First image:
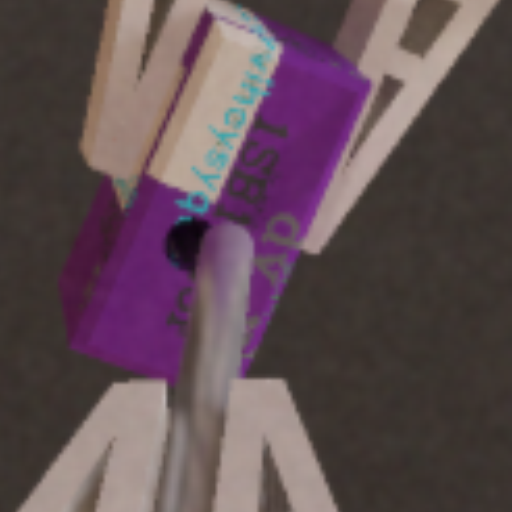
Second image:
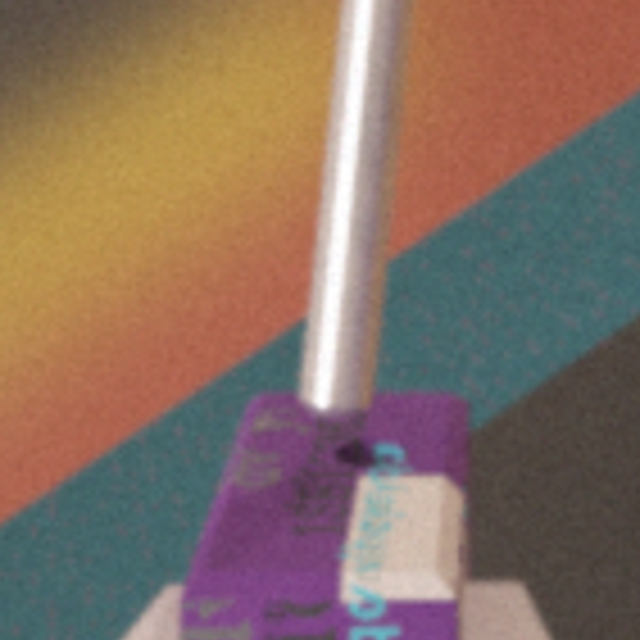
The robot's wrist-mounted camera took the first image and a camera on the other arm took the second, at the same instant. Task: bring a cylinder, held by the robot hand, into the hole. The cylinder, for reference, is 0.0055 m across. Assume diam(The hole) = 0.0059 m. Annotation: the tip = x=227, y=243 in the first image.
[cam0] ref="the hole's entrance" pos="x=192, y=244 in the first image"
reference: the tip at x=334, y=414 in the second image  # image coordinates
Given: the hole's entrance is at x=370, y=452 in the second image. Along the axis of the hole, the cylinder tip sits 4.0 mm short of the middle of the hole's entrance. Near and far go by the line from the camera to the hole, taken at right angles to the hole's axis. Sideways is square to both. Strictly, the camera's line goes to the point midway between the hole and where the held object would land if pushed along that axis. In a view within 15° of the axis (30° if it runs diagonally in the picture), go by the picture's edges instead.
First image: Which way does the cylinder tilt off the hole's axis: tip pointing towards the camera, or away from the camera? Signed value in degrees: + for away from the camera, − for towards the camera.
-4
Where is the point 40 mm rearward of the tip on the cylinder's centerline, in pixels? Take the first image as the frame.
x=197, y=451
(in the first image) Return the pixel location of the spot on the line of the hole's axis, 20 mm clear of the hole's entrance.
x=216, y=301
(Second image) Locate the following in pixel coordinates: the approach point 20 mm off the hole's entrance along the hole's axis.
x=365, y=203
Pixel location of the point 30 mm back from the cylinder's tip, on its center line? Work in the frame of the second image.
x=376, y=24
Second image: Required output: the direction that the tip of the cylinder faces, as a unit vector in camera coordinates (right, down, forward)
[-0.10, 0.99, -0.05]
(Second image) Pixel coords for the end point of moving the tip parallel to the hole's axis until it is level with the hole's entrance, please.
x=335, y=463
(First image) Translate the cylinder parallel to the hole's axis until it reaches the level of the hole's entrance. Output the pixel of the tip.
x=222, y=233
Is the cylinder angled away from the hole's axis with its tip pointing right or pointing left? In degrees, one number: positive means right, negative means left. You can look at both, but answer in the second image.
-7
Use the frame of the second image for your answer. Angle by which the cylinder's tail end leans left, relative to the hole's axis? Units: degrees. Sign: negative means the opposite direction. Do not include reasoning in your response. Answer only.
-7
